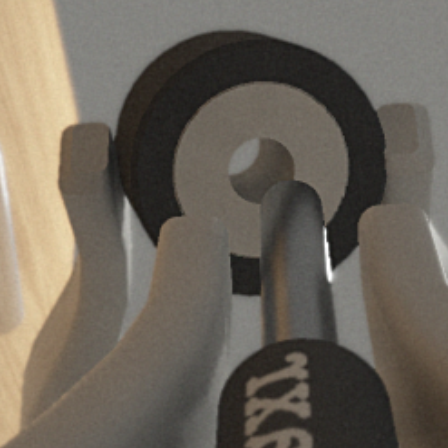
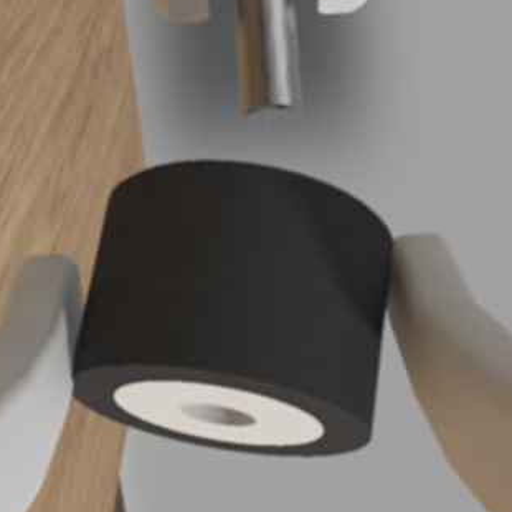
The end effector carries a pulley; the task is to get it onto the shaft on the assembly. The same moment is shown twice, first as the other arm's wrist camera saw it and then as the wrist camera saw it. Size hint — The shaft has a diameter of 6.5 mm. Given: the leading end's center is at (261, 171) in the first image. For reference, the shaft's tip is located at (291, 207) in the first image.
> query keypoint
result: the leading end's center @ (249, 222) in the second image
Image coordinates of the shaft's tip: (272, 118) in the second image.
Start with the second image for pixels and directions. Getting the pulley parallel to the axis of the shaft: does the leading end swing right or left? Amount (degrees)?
left, 12°
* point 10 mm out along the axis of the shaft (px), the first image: (289, 174)
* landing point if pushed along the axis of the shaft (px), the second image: (243, 120)
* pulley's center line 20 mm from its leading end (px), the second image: (219, 407)
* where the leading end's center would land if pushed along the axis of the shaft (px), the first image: (262, 207)

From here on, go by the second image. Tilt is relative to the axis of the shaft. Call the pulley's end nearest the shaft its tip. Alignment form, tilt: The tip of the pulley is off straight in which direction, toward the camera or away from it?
The tip is off straight by 10° away from the camera.

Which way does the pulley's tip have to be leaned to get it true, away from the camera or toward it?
Toward
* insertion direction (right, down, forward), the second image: [-0.04, -0.97, 0.25]
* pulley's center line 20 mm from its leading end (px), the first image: (230, 145)
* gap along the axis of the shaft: 11 mm
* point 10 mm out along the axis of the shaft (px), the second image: (278, 208)

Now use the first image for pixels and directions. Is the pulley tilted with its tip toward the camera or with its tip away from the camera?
It's tilted 10° with its tip toward the camera.

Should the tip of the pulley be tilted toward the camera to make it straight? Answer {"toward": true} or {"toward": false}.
{"toward": false}
